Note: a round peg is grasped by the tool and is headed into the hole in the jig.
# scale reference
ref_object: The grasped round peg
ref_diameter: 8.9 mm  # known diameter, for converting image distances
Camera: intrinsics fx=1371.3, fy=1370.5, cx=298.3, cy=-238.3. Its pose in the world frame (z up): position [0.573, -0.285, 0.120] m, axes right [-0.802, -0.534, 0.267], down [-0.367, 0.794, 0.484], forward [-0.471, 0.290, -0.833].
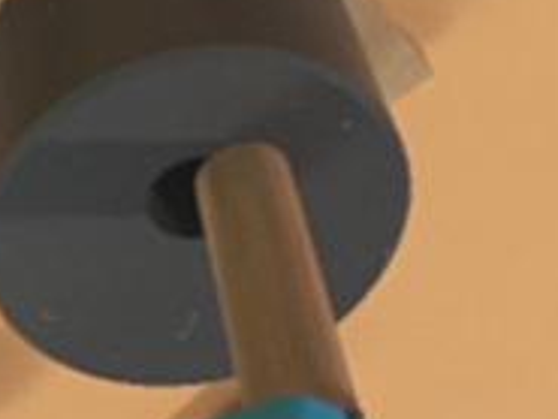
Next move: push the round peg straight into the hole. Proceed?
No. Shift the round peg 4.5 mm left and 1.0 mm away from the camera. Then push it straight in.
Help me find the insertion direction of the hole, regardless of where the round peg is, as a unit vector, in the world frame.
[-0.10, 0.04, -0.99]
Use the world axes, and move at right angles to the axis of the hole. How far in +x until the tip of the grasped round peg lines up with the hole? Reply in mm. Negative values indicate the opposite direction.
2.8
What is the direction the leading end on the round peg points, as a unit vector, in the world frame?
[-0.10, 0.04, -0.99]
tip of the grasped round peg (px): [242, 179]
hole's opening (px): [198, 198]
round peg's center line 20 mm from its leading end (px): [284, 343]
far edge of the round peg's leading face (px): [250, 213]
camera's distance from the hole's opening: 13.8 cm
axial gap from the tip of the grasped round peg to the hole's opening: 0.2 mm
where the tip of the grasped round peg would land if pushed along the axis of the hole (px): [242, 178]
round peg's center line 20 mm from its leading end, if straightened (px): [284, 343]
